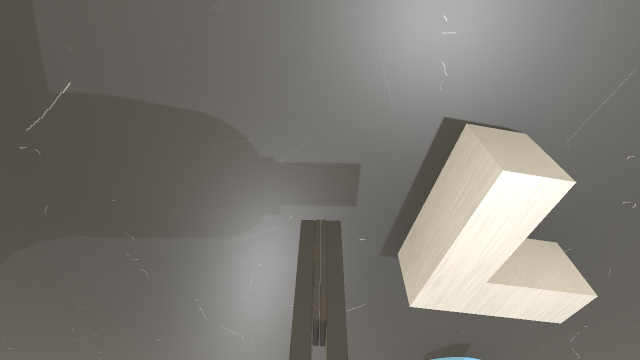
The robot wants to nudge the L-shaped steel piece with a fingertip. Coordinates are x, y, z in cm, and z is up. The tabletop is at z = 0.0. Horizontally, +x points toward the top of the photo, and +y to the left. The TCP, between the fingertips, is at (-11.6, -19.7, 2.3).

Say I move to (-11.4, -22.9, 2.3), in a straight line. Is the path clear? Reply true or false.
true
